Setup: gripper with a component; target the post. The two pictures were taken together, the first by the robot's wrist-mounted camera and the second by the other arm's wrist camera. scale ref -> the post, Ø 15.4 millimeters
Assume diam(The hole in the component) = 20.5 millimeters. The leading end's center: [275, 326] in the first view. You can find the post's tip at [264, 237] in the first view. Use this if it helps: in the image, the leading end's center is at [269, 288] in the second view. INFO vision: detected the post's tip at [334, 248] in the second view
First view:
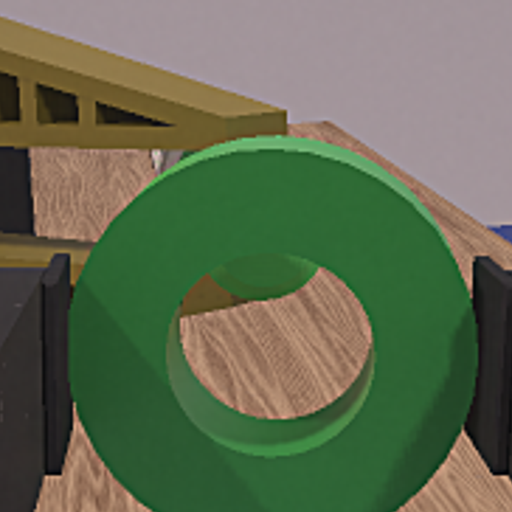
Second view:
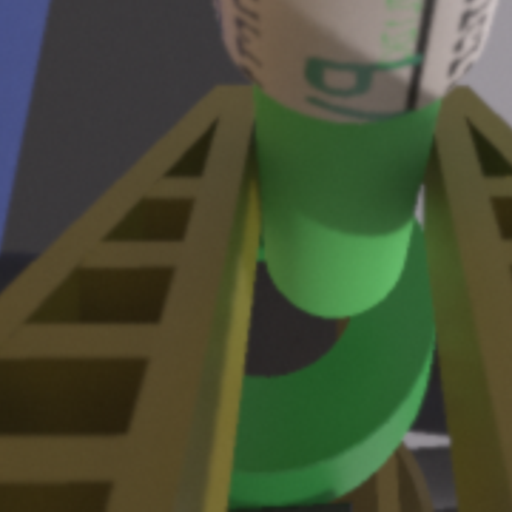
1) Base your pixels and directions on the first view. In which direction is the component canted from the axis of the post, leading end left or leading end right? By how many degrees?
Right, 9°
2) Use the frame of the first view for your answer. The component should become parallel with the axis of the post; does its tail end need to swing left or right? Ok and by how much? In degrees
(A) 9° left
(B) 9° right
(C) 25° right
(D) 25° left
B
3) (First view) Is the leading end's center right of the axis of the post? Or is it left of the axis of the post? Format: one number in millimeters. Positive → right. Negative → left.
0
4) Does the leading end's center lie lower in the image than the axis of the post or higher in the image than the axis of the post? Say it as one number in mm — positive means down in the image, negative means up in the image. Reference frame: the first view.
7
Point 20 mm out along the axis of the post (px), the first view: [285, 270]
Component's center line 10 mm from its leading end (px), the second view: [271, 324]
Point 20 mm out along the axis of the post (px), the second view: [330, 302]
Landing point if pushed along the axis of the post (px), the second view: [267, 251]
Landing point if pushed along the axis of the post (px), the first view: [263, 301]
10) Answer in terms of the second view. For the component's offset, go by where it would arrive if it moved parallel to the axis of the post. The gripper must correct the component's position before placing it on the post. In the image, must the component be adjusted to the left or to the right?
To the right
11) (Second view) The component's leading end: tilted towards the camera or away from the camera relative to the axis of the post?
Away
